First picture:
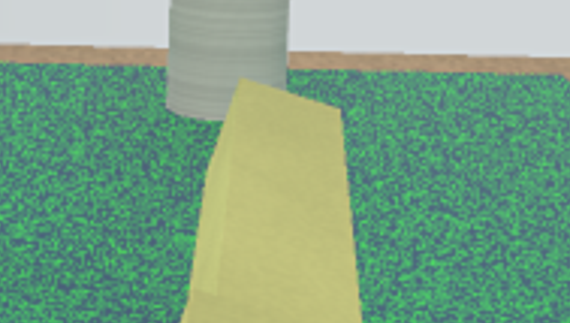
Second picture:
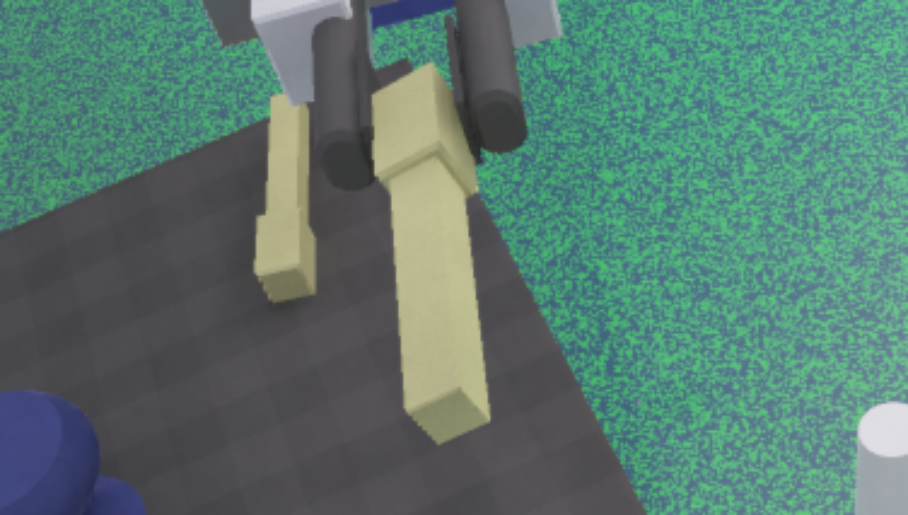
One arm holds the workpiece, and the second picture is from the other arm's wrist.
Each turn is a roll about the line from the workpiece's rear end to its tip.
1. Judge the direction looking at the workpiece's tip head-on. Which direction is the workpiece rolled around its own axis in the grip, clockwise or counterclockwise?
counterclockwise
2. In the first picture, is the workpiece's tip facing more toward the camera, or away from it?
away
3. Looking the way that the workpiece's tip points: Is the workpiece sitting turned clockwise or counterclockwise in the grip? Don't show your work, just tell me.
clockwise
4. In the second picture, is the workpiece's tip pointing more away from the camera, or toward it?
toward
